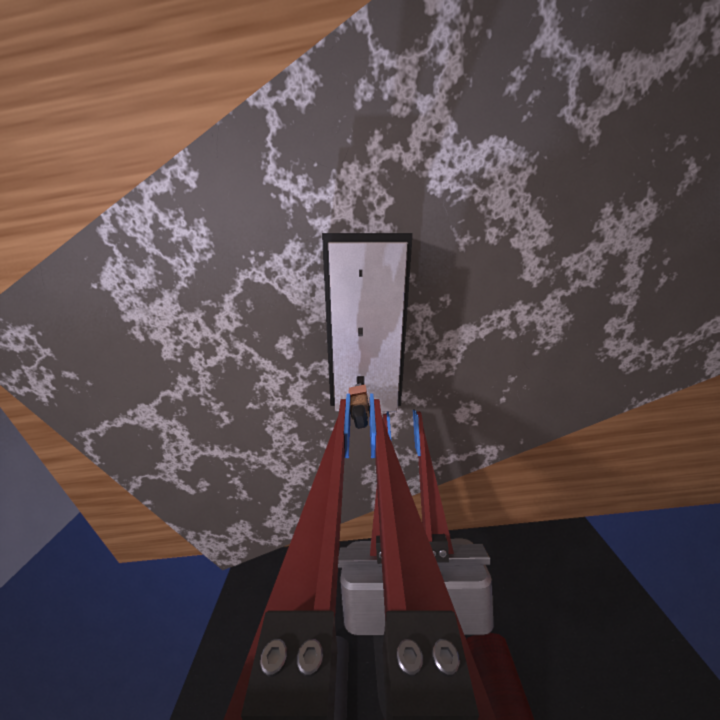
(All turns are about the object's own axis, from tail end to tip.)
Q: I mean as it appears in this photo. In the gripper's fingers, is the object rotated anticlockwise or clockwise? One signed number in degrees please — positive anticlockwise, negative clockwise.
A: 11

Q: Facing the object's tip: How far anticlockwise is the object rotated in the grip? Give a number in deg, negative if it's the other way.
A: -11
